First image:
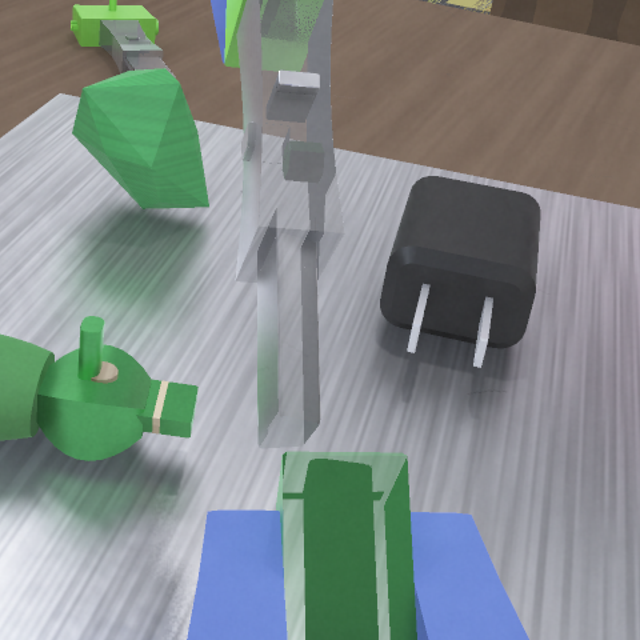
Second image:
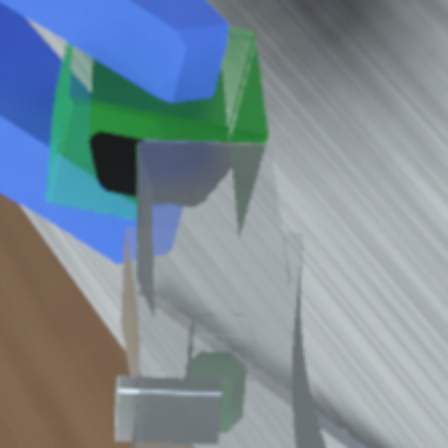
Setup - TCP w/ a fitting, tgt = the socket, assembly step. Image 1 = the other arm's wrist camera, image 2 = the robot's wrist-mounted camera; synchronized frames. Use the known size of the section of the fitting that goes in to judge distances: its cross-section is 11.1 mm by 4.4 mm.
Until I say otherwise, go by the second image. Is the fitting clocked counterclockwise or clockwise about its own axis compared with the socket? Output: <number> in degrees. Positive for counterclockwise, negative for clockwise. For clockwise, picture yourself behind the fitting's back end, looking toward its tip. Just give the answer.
10
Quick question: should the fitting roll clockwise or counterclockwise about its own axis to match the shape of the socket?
Clockwise
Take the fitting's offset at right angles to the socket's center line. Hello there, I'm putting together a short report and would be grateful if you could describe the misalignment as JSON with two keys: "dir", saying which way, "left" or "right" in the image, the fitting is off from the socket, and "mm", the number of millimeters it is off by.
{"dir": "right", "mm": 4.0}
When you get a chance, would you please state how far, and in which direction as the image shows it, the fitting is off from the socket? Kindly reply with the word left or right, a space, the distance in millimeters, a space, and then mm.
right 4.0 mm
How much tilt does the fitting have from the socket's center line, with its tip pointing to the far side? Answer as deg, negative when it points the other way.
0
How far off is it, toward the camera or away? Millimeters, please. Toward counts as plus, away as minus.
+3.1 mm
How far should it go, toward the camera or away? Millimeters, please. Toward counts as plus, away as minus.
-3.1 mm
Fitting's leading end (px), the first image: (290, 434)
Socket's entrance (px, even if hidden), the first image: (336, 477)
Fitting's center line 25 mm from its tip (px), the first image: (286, 203)
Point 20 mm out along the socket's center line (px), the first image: (330, 279)
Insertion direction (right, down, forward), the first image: [-0.02, 0.92, -0.39]
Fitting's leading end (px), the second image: (202, 164)
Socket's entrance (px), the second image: (155, 171)
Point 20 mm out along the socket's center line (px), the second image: (158, 292)
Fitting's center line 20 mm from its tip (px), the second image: (211, 289)
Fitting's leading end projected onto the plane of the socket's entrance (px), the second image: (200, 136)
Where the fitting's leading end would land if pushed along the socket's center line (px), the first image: (290, 485)
